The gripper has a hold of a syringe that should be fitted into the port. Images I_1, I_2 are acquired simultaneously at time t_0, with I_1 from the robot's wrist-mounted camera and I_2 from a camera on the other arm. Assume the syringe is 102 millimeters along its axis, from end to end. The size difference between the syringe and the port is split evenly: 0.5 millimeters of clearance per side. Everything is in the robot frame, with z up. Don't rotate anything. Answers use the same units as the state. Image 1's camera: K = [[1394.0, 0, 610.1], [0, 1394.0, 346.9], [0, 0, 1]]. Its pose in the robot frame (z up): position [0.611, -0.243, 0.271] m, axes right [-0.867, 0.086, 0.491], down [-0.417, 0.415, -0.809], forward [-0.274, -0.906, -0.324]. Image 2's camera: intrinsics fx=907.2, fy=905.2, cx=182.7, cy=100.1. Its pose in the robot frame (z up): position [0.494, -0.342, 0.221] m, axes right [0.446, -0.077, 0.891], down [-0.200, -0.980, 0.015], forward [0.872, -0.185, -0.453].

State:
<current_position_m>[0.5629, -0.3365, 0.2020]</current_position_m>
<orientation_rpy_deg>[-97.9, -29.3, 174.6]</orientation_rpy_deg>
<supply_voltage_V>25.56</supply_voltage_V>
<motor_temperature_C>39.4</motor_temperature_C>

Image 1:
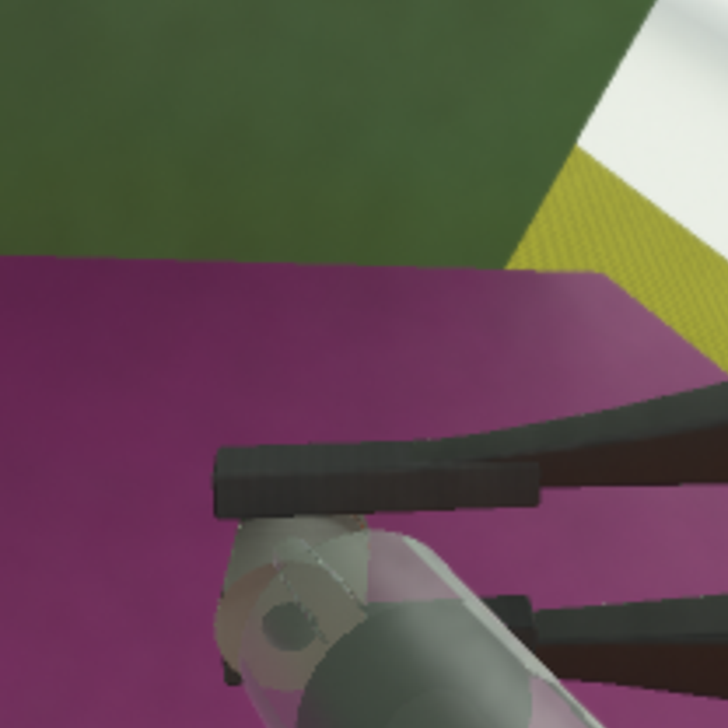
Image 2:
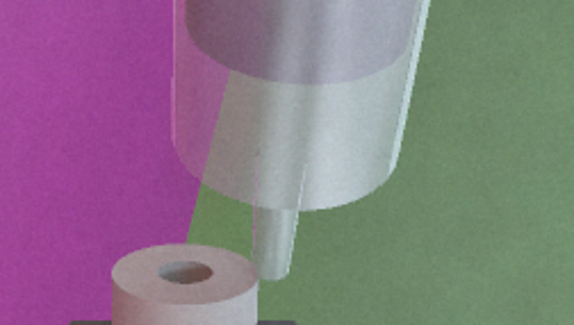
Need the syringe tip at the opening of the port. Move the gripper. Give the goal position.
[0.5589, -0.3366, 0.1927]
